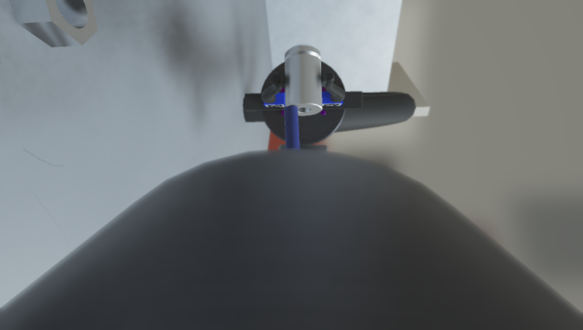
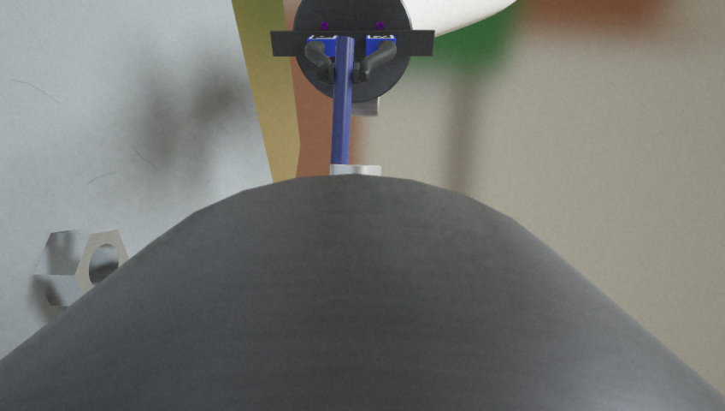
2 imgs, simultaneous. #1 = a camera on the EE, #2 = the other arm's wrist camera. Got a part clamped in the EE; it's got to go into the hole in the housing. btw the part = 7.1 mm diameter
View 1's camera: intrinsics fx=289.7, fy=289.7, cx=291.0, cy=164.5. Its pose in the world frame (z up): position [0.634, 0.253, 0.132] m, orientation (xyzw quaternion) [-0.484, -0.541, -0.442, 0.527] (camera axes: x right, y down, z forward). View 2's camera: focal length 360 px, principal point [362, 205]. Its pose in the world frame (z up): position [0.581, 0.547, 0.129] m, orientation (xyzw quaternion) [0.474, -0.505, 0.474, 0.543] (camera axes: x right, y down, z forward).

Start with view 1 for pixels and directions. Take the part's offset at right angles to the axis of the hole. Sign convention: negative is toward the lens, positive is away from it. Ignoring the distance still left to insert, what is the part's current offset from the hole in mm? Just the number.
-4.9
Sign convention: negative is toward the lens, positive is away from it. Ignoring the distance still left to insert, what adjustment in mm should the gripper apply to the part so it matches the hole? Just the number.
4.9
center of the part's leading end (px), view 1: [290, 107]
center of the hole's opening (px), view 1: [303, 110]
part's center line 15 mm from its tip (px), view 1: [292, 135]
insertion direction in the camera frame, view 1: [-0.01, -0.99, 0.14]
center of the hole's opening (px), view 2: [355, 165]
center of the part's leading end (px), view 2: [339, 164]
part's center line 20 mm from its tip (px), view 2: [341, 113]
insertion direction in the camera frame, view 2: [-0.03, 0.99, 0.10]
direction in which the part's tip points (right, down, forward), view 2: [-0.06, 0.99, 0.13]
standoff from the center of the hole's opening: 0.3 mm
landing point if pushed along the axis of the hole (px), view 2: [339, 164]
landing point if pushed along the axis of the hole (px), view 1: [290, 107]
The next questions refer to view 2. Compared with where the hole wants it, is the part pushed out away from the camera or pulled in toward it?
Pushed out
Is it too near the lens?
No
